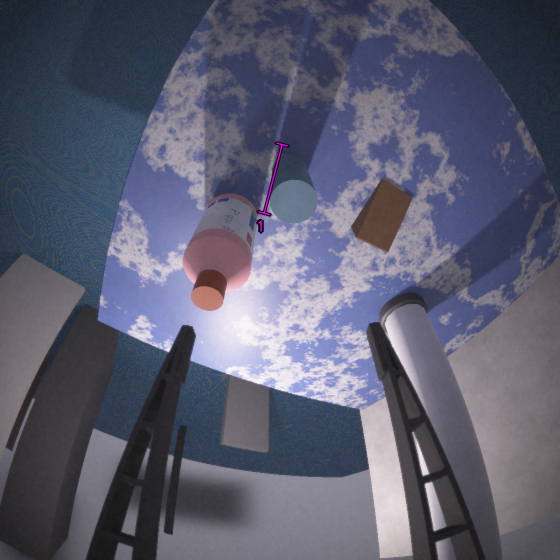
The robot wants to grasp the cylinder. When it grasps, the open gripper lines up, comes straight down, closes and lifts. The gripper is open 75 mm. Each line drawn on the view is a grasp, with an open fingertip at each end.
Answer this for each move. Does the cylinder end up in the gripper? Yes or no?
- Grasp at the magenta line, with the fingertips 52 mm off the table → No
